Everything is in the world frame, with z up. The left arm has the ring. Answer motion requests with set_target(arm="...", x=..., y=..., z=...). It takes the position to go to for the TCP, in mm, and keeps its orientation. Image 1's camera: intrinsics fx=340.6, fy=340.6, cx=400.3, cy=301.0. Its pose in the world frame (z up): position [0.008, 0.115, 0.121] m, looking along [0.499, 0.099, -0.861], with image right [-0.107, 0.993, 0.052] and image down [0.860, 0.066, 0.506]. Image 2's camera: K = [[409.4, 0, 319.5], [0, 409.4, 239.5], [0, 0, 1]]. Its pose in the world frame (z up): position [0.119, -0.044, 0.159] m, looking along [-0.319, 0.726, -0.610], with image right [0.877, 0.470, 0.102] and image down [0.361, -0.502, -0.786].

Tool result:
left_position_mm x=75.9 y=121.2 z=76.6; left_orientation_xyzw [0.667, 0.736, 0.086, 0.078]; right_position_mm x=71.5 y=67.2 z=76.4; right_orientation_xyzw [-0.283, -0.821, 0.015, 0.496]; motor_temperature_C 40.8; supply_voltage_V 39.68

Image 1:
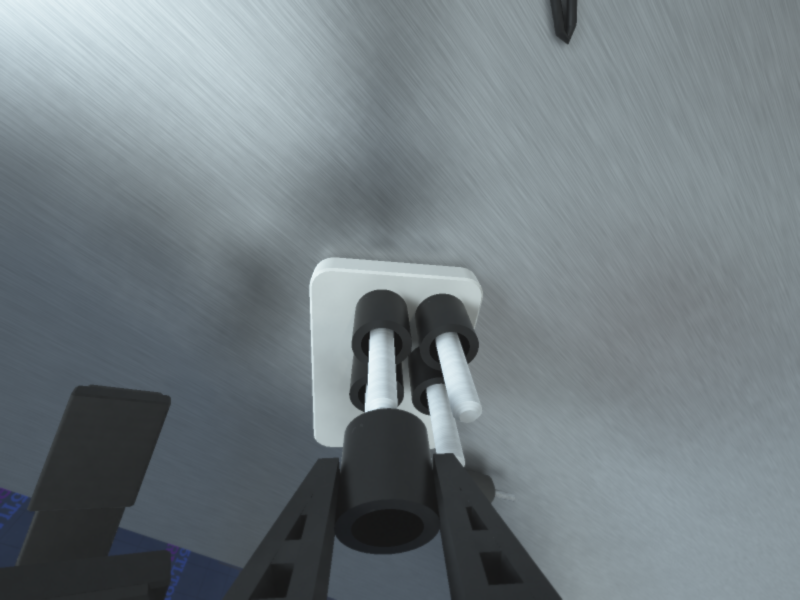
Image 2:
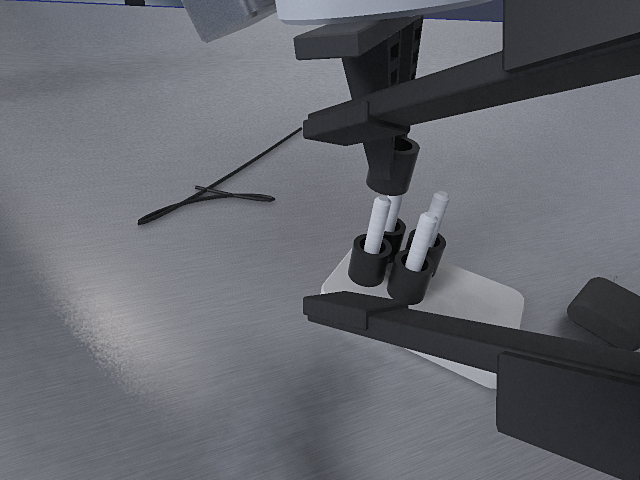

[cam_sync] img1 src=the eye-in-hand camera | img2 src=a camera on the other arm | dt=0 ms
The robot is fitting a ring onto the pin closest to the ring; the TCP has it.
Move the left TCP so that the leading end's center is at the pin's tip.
set_target(arm="left", x=76.0, y=120.3, z=69.7)
